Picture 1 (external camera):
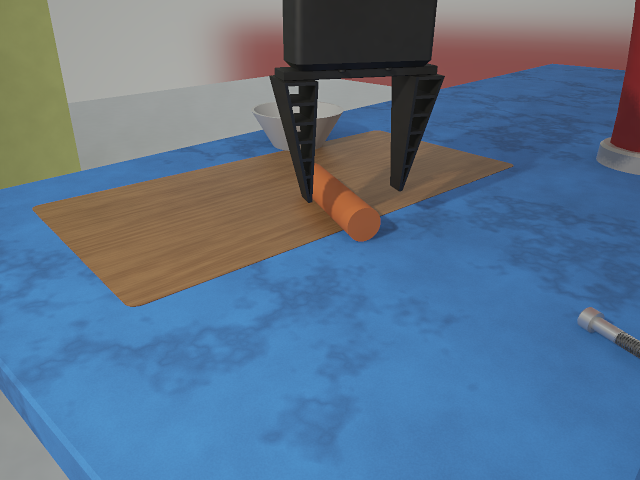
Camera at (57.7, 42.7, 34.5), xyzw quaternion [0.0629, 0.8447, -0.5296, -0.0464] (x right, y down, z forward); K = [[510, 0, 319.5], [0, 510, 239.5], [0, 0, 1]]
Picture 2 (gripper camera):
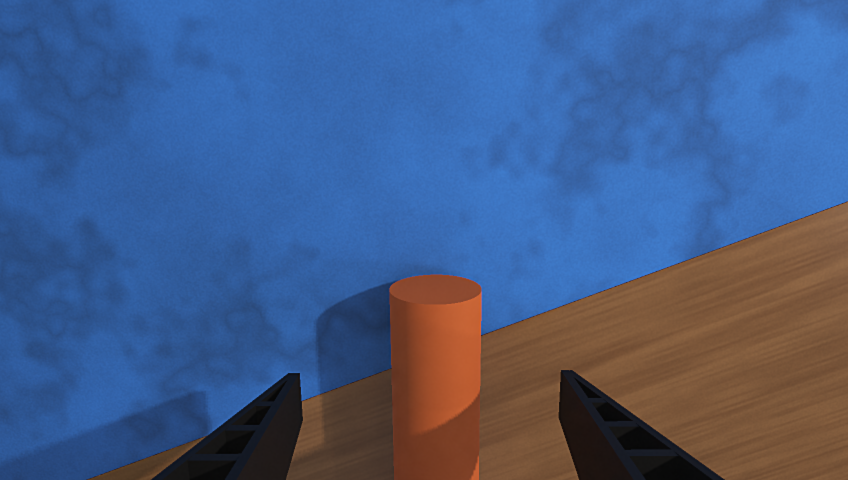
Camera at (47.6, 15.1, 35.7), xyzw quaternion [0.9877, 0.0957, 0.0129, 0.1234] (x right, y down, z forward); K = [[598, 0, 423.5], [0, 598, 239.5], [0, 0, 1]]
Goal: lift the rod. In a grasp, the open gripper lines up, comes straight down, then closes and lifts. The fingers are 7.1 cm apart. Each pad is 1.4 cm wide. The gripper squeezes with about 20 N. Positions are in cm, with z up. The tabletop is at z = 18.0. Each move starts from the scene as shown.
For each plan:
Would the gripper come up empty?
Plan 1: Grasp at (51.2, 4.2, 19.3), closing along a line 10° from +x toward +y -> No.
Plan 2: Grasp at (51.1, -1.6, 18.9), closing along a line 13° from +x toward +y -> No.
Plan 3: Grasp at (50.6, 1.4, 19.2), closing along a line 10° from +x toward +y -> No.
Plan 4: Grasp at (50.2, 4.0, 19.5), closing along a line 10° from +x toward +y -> No.
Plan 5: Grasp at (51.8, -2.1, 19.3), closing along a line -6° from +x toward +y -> Yes.
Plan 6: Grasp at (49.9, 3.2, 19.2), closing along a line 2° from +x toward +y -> No.
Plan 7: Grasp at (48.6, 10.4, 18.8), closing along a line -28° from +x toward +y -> Yes.
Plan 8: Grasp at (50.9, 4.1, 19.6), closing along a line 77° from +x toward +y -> Yes.
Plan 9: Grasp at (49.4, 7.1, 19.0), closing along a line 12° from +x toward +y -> No.
